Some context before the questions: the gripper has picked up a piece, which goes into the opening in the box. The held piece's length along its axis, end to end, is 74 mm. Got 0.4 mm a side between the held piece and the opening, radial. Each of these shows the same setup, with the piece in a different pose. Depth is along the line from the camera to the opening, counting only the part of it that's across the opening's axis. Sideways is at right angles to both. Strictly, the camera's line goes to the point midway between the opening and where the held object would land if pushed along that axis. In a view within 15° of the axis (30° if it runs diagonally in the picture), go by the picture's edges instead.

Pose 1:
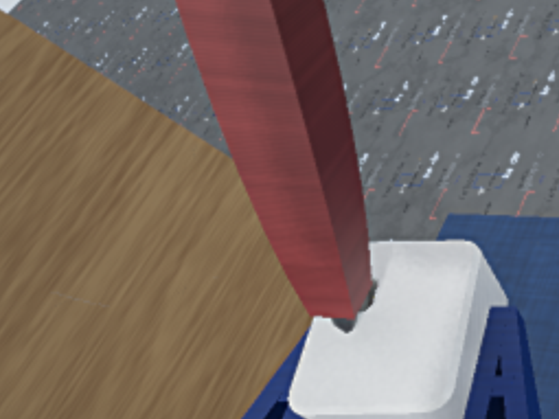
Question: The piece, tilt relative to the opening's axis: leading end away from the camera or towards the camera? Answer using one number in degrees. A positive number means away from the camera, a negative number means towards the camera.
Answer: -7
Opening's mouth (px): (363, 293)

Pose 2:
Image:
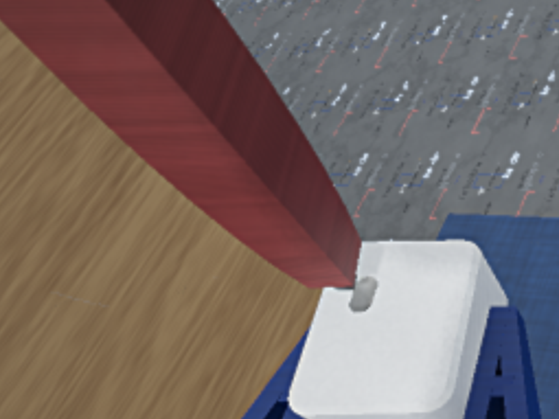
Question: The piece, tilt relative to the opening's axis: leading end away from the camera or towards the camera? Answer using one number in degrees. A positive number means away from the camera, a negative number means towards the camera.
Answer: +4
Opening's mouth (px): (363, 293)

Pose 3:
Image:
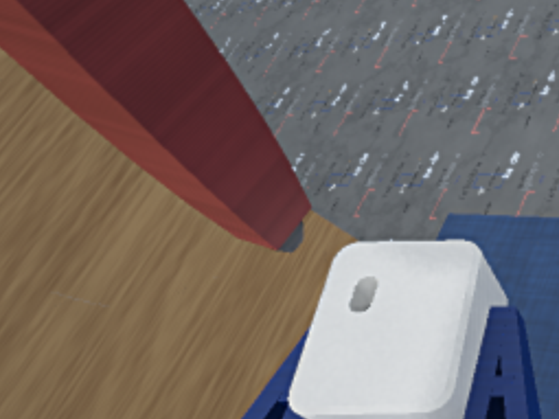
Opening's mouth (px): (363, 293)

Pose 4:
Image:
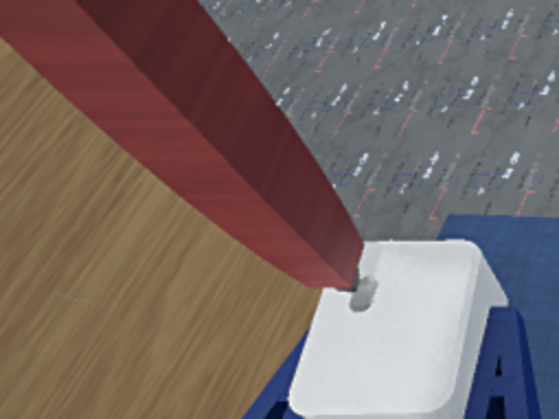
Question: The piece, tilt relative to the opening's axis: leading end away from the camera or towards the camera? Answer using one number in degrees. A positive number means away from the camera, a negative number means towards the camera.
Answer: 0
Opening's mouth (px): (363, 293)

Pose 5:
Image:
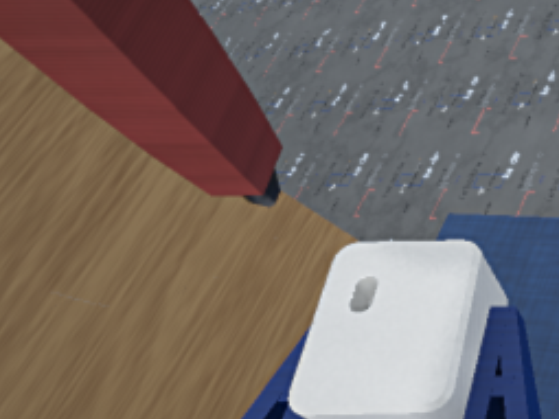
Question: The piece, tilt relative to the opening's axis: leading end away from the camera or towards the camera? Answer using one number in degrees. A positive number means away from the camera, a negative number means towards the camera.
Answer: 0
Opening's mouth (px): (363, 293)

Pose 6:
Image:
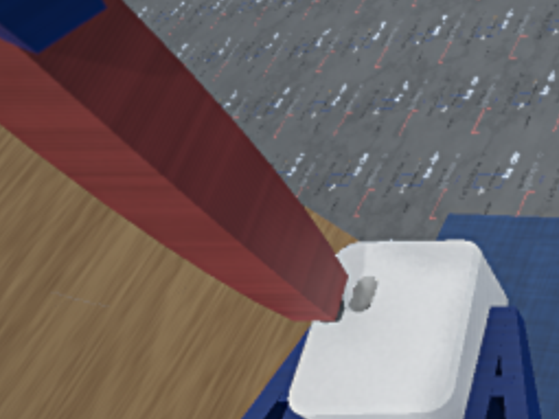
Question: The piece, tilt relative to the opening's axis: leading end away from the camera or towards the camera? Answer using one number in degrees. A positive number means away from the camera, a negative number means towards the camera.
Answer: +2
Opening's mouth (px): (363, 293)
